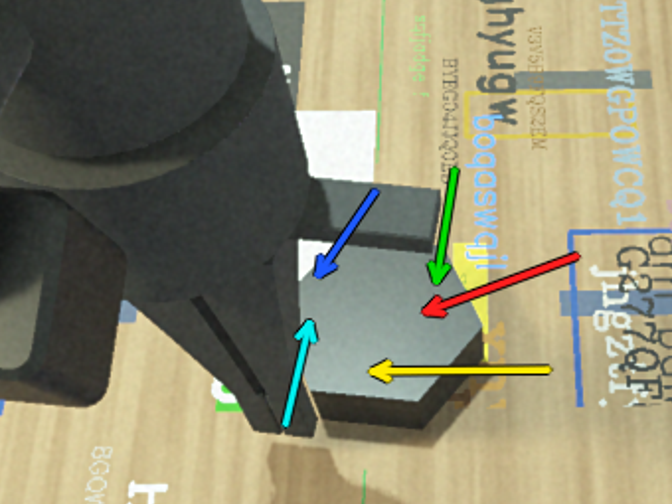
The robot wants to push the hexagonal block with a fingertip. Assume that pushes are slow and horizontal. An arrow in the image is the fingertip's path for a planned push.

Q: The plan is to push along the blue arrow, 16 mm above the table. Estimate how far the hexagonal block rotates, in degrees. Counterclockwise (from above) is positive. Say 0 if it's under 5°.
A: 17
